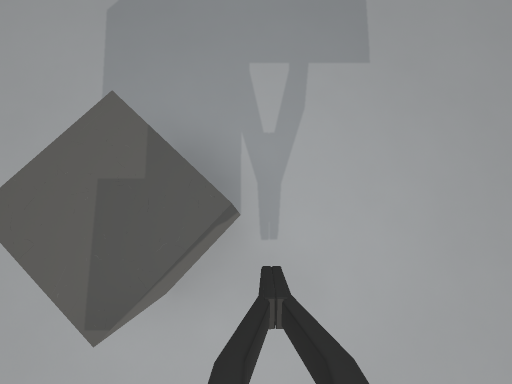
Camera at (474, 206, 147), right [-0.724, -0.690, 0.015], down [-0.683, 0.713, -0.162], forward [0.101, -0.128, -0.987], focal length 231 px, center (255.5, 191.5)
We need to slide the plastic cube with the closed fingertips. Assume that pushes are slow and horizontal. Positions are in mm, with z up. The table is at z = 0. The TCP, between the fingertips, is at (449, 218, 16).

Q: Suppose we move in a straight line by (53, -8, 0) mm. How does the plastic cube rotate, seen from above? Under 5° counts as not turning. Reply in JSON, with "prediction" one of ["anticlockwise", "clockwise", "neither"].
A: {"prediction": "anticlockwise"}
